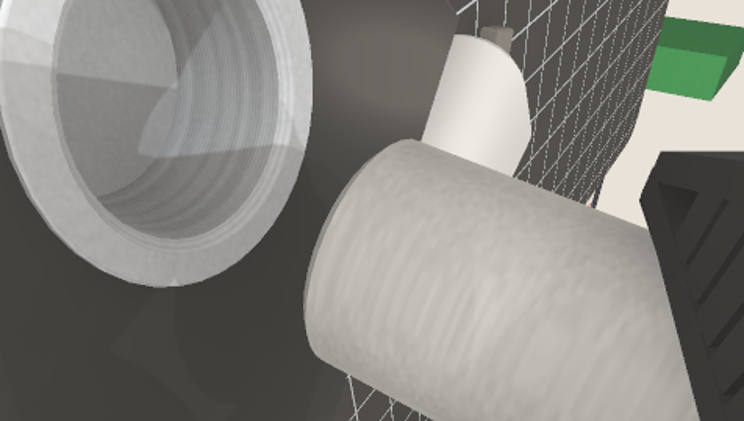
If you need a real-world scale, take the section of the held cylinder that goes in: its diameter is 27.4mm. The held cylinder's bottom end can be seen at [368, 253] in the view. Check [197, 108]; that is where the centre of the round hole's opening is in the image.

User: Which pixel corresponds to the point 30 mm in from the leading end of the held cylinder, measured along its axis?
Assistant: [608, 365]

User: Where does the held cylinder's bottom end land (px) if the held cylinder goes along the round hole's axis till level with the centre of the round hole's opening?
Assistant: [249, 211]

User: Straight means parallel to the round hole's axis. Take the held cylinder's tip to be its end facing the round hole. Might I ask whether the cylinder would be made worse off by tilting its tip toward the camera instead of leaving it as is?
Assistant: Yes

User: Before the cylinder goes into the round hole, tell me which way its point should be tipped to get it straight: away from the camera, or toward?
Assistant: Away

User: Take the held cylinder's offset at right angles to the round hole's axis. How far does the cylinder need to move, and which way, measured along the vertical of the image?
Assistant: 9.5 mm toward the top

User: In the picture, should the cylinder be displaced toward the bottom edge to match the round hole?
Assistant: No

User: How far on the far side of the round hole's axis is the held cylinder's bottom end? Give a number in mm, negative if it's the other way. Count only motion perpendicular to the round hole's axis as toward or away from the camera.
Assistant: +11.7

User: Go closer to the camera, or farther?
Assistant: Closer.

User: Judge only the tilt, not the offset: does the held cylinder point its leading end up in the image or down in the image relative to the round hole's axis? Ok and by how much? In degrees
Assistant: up, 5 deg

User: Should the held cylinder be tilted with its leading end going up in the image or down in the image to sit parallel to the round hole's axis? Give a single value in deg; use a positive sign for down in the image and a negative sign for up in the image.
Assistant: +5
